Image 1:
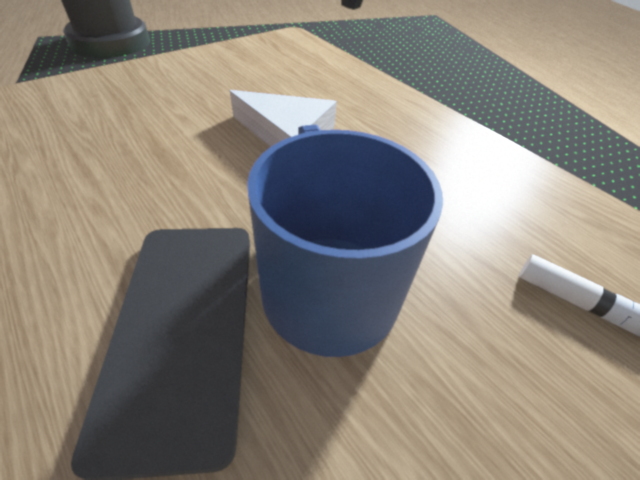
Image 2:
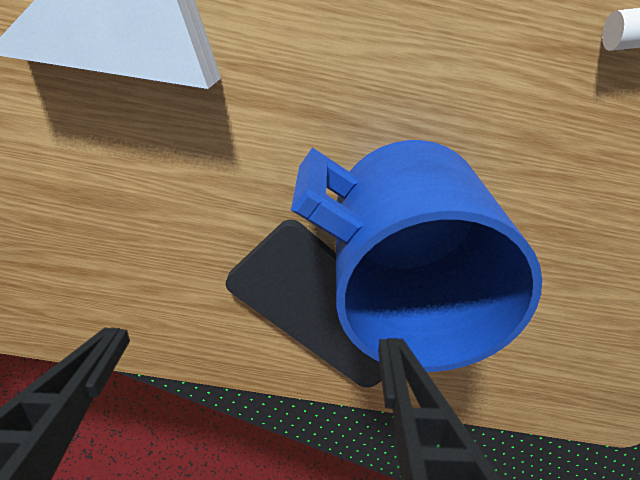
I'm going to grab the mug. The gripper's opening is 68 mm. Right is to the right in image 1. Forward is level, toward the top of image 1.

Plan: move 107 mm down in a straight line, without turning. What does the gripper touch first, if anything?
The mug
